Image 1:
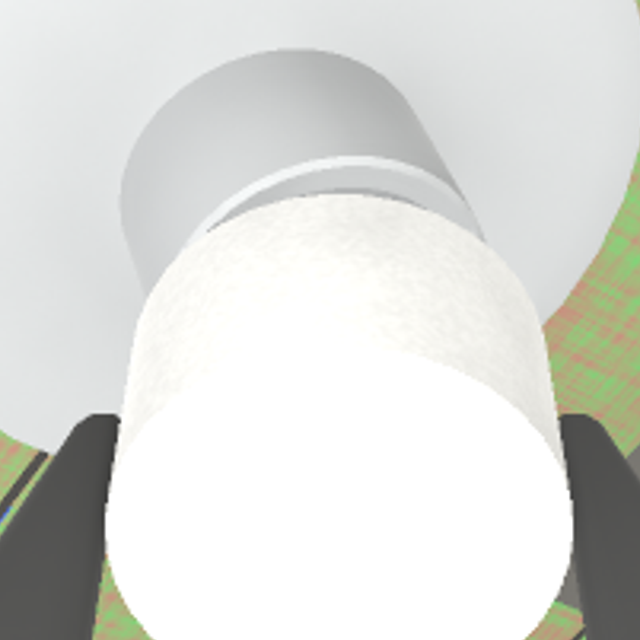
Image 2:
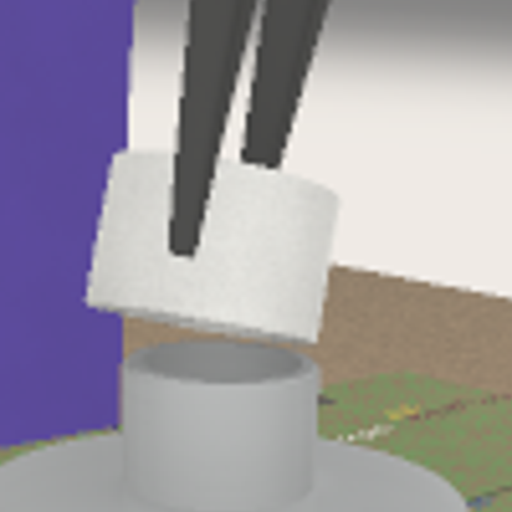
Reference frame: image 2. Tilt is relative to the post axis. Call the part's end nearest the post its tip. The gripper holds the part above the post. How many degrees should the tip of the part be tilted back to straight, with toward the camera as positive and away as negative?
-14°
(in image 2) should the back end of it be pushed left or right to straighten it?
left
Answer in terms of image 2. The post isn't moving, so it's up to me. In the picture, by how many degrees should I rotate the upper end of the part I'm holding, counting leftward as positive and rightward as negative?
8°
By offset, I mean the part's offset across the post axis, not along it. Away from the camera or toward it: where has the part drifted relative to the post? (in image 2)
Away from it
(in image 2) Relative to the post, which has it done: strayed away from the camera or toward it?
away
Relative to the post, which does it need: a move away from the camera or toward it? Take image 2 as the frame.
toward
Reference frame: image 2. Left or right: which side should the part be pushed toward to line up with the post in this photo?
right
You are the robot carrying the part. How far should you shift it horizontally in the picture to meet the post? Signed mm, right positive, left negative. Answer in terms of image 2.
+4 mm
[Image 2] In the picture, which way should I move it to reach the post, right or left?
right
